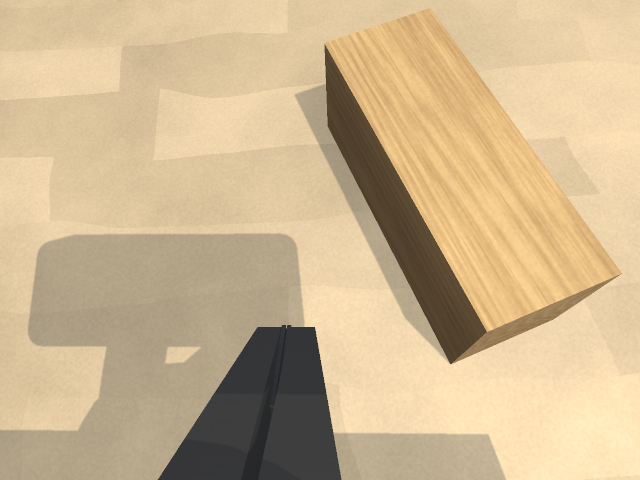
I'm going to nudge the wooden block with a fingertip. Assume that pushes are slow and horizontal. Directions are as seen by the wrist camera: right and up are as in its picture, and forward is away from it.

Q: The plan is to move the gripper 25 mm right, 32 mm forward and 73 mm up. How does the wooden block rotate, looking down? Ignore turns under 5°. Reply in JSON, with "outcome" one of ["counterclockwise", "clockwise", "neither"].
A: {"outcome": "clockwise"}
